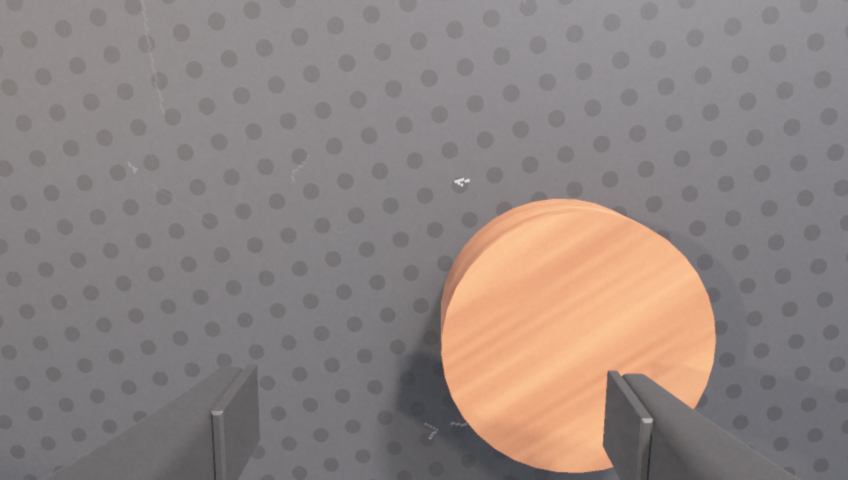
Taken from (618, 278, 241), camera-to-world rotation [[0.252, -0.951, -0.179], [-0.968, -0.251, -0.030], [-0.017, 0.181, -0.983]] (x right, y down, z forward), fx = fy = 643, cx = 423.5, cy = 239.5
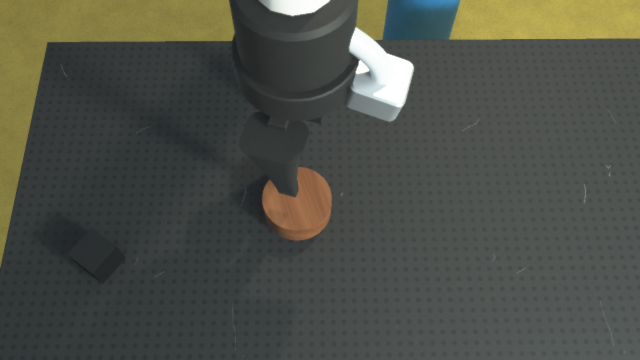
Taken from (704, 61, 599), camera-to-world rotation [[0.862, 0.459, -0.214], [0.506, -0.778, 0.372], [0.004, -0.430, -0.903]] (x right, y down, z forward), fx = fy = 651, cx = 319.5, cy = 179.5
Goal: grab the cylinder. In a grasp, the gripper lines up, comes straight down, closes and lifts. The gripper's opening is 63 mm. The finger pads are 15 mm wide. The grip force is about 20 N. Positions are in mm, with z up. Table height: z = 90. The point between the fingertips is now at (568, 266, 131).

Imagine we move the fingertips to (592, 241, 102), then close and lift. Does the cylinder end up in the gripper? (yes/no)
yes

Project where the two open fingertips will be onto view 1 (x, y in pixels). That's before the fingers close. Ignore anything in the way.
(425, 274) and (710, 279)

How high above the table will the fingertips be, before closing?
12 mm
